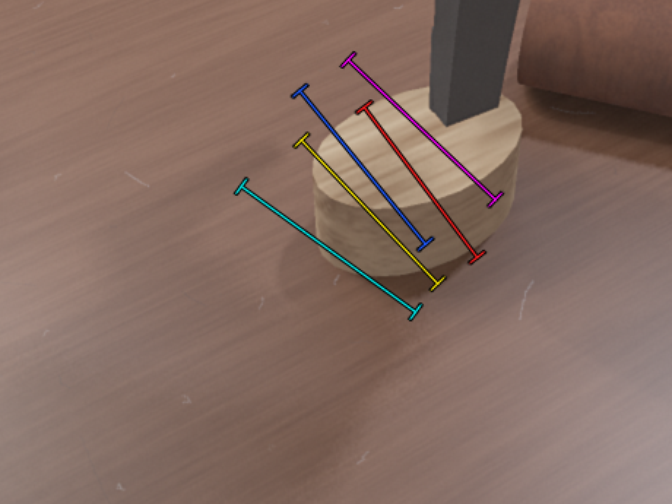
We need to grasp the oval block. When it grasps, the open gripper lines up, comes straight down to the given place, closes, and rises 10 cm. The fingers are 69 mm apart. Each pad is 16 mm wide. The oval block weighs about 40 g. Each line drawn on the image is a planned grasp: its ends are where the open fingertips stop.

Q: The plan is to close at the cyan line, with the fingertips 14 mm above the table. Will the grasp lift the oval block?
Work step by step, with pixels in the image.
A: Open fingertips: [241, 186] and [415, 312]
Way in: clear.
The fingers overlap it by 16 mm from their tips.
They only catch its edge, so the first finger pushes it aside.
Answer: No.
